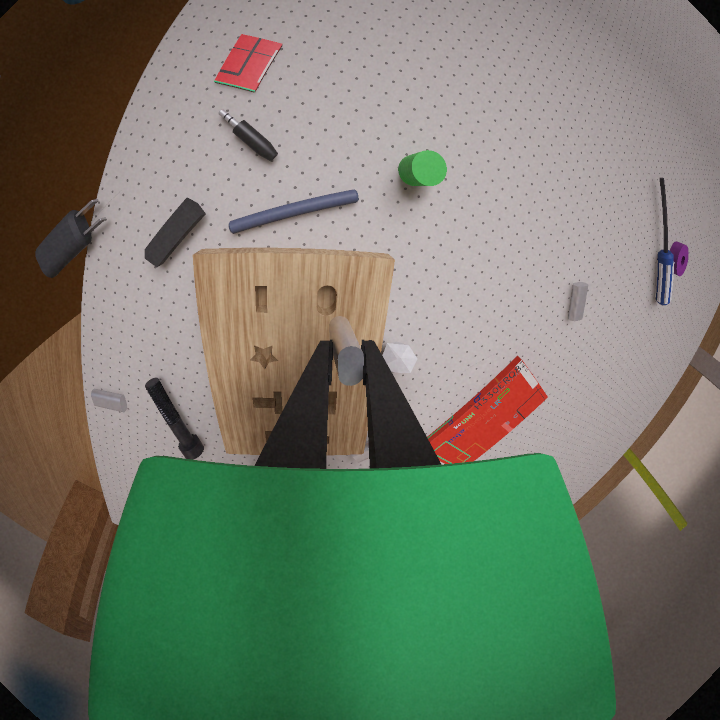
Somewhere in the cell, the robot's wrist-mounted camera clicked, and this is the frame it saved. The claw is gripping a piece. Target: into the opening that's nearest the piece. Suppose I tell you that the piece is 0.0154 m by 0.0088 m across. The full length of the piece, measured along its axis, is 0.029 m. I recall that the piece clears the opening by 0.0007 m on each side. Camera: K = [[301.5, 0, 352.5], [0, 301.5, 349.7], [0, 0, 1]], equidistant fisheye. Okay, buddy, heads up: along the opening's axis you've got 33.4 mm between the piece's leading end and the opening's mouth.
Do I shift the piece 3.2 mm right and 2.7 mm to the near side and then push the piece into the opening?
Not yet. That move goes the wrong way. Swing the piece's tail end 3° left and 3° to the far side, pivoting on its tip. Roll it 6° clockwise, as seen from its tail end. Move the piece 3.2 mm left and 2.7 mm to the near side. Then guide it straight in.
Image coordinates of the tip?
(339, 333)
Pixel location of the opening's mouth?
(326, 301)
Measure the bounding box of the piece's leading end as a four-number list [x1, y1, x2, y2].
[329, 316, 349, 349]
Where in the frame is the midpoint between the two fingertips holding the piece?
(347, 345)
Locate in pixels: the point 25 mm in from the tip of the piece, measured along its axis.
(348, 360)
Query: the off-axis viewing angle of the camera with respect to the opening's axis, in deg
21°
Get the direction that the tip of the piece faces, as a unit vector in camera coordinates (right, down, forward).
[-0.17, -0.44, 0.88]
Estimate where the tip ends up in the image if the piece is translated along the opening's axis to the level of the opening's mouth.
(333, 304)
